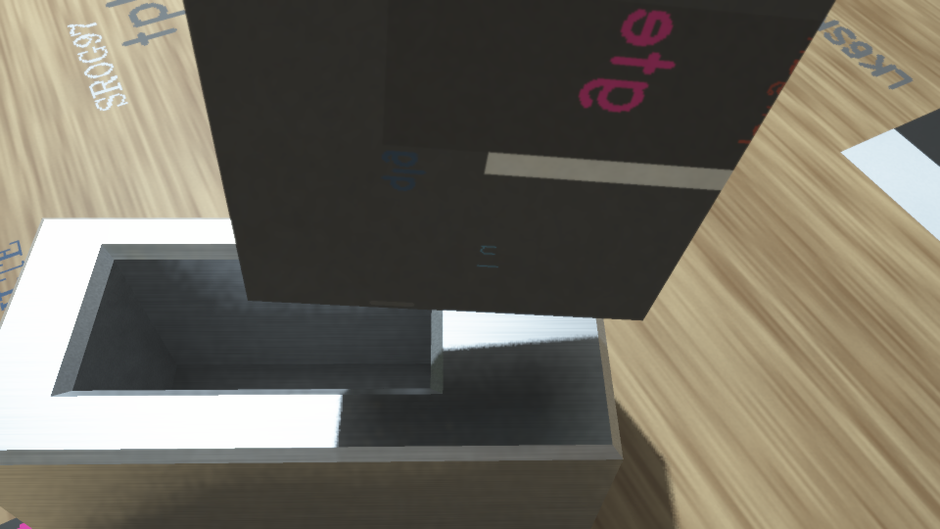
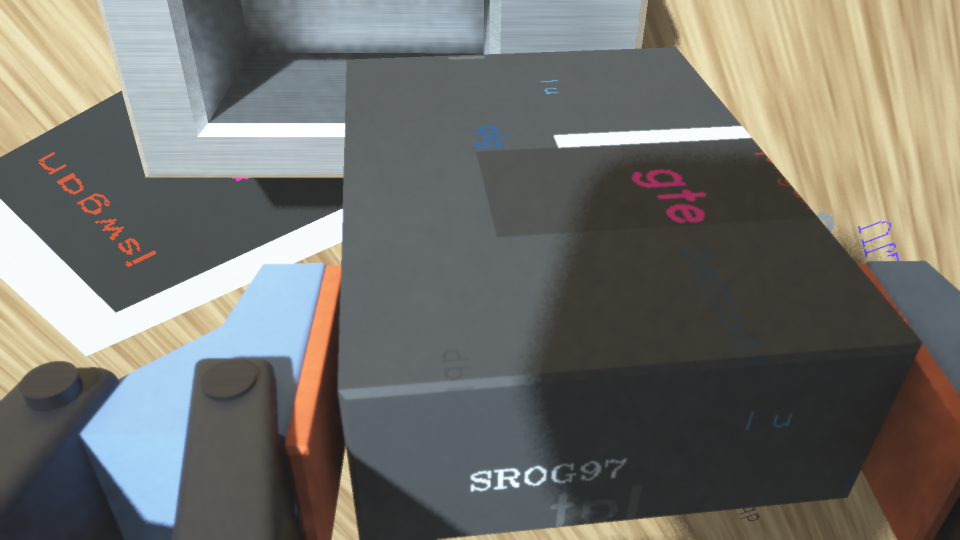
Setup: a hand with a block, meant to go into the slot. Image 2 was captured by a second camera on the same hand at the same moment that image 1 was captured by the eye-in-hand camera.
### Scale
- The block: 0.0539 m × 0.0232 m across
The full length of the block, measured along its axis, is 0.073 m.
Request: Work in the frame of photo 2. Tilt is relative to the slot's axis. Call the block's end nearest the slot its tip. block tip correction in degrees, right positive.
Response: 6.0

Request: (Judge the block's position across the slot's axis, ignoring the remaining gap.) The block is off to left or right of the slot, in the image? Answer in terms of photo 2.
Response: Right
